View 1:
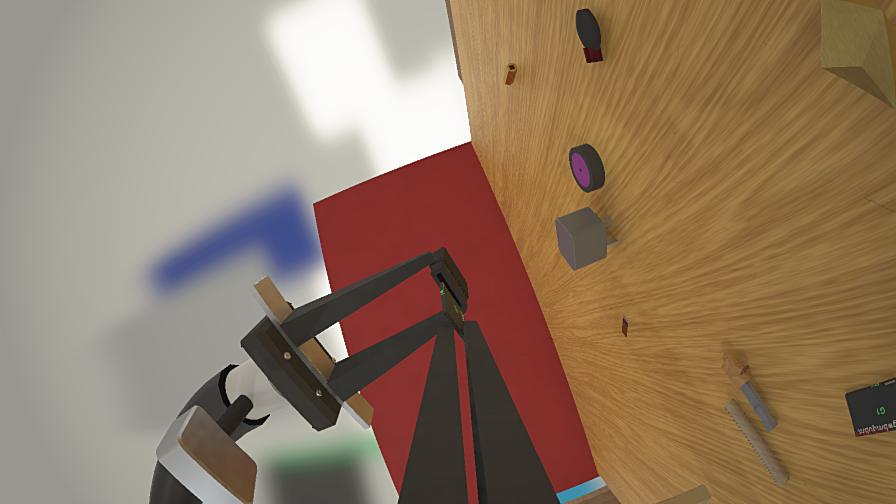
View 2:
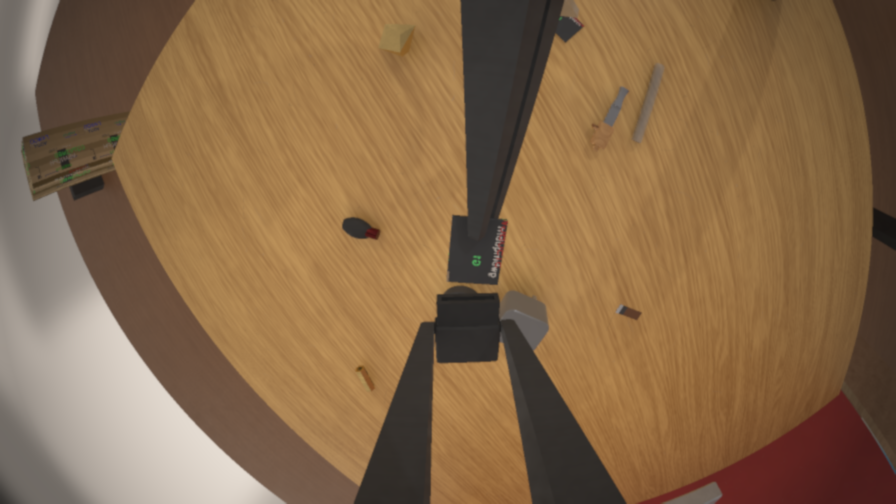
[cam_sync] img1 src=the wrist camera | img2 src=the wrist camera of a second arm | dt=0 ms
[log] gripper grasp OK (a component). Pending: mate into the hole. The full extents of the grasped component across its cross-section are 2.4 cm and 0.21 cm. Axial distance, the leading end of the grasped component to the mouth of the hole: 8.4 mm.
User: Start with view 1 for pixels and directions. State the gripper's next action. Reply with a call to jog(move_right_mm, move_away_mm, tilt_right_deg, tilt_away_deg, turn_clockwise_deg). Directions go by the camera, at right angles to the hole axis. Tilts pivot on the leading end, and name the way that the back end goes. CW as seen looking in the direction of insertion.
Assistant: jog(-1.5, -1.3, -5, -4, 0)
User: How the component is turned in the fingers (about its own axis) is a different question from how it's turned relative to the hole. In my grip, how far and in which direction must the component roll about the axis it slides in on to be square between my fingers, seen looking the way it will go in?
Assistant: 31° clockwise
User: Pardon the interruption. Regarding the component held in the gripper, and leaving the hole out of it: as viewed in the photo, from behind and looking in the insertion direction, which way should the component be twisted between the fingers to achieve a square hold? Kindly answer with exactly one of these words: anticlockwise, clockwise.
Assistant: clockwise
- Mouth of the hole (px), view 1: (449, 290)
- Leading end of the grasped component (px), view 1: (451, 298)
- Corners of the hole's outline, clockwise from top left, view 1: (435, 275), (440, 272), (462, 306), (457, 308)
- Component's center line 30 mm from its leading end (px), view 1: (457, 327)
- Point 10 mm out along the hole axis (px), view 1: (449, 297)
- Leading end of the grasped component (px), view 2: (472, 282)
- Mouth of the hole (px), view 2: (467, 298)
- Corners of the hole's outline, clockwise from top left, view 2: (441, 297), (493, 295), (494, 299), (441, 300)
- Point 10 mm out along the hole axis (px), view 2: (468, 280)
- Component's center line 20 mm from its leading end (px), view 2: (477, 243)
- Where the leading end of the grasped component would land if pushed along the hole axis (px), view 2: (471, 297)
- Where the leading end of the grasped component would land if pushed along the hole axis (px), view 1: (451, 292)
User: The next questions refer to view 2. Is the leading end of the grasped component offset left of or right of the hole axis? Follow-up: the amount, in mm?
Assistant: Right, 2 mm
